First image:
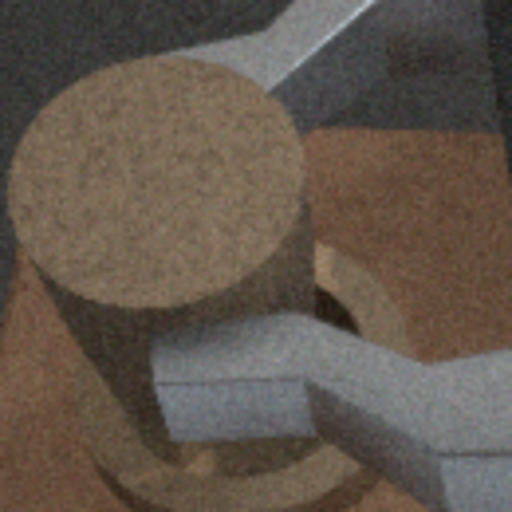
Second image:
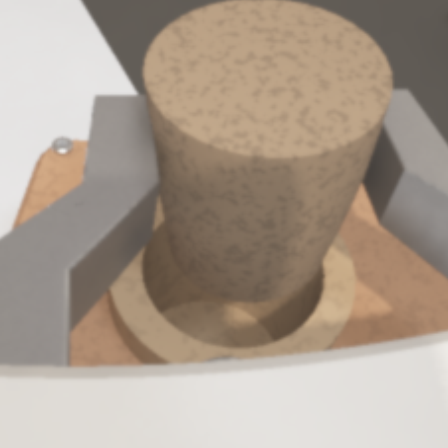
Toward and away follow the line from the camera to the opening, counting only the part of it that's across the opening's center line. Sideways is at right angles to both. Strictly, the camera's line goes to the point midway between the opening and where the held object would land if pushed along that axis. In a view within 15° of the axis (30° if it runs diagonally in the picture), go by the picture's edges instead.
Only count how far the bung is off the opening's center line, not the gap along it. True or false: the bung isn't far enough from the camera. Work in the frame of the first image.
False

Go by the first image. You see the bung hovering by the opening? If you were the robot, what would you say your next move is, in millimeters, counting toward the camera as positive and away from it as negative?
+3.1 mm

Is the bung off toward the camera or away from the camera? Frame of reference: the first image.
away from the camera

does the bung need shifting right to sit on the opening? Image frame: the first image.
yes

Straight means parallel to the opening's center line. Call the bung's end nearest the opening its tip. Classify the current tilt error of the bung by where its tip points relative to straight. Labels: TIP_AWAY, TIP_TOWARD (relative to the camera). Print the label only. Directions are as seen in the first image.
TIP_AWAY

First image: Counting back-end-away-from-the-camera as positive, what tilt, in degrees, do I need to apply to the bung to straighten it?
5 degrees

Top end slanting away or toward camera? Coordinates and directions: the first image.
toward
